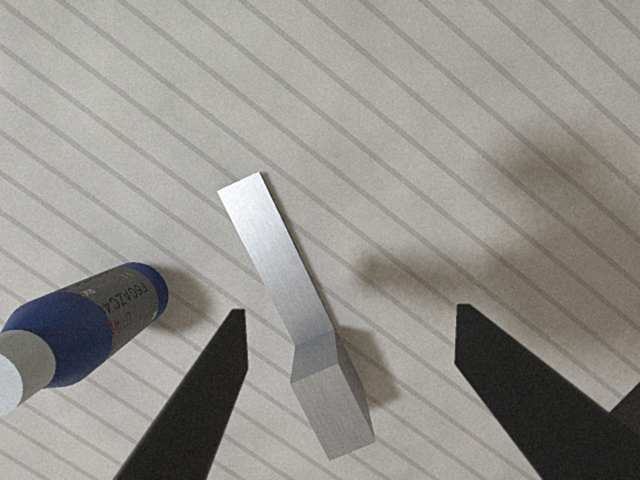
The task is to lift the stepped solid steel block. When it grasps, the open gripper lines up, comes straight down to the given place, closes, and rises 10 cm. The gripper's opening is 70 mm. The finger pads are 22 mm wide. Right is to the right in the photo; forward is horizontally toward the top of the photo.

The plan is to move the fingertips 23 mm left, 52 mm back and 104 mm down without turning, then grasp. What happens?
It's held firmly, and lifts cleanly.

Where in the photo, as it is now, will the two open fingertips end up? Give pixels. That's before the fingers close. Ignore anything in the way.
(247, 343) and (352, 341)

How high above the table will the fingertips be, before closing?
10 mm

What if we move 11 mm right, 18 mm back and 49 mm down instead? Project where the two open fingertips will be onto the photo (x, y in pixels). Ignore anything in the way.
(291, 328) and (435, 324)

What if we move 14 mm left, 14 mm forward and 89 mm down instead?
(252, 249) and (372, 247)

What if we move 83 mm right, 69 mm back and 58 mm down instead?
(427, 410) and (557, 407)

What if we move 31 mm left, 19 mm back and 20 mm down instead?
(182, 362) and (356, 358)
